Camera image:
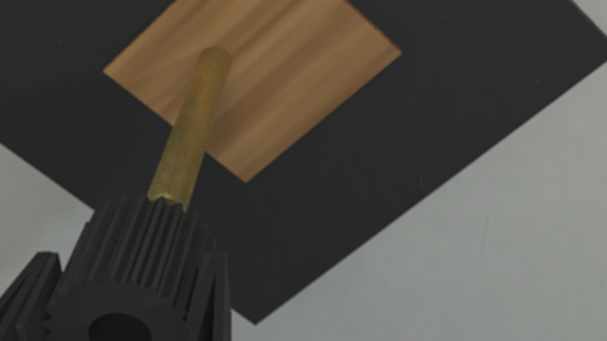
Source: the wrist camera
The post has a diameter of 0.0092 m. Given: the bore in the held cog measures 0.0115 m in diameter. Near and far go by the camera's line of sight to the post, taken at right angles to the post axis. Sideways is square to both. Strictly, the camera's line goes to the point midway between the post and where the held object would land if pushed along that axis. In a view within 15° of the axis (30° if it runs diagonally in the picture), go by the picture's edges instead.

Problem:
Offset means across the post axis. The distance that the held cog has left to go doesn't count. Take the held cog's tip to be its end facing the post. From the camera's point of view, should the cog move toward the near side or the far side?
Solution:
Toward the far side.
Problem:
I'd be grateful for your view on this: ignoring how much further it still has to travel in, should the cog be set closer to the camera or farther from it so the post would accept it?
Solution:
farther
